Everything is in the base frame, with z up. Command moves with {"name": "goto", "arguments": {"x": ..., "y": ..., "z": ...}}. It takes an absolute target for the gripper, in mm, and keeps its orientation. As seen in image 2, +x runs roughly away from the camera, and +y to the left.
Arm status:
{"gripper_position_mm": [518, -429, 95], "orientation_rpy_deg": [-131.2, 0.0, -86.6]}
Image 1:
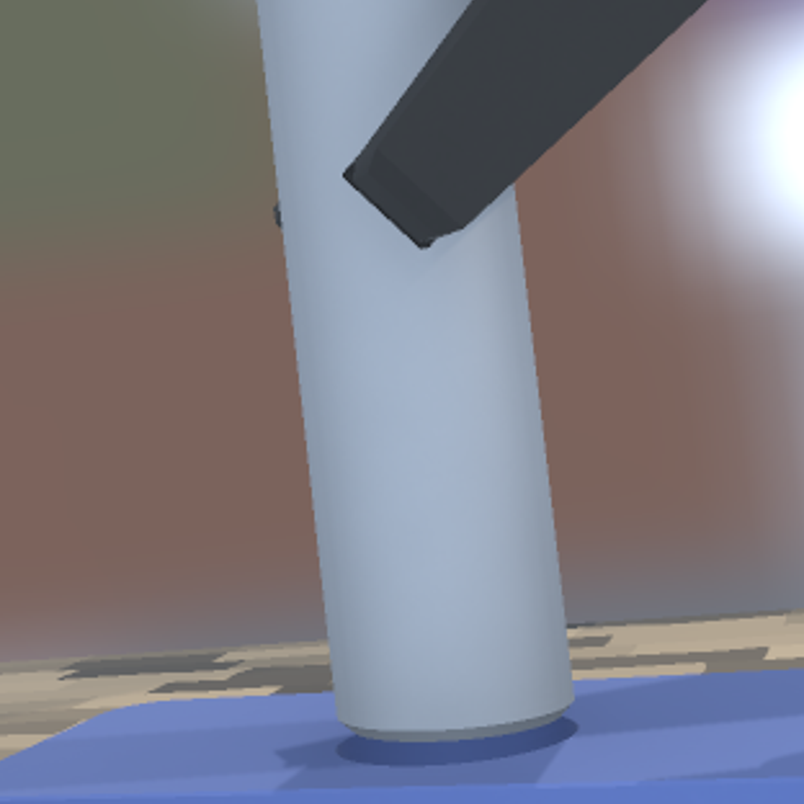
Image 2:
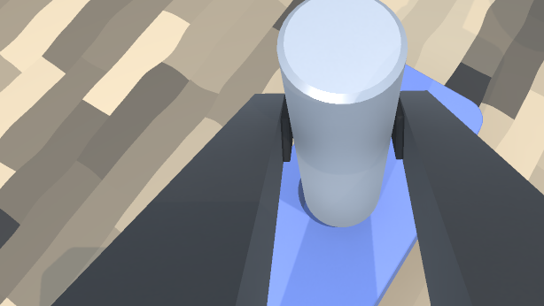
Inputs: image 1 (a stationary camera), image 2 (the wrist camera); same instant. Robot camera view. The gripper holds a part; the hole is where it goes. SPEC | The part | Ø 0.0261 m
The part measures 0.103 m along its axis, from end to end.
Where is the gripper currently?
[518, -429, 95]

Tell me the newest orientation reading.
[-131.2, 0.0, -86.6]
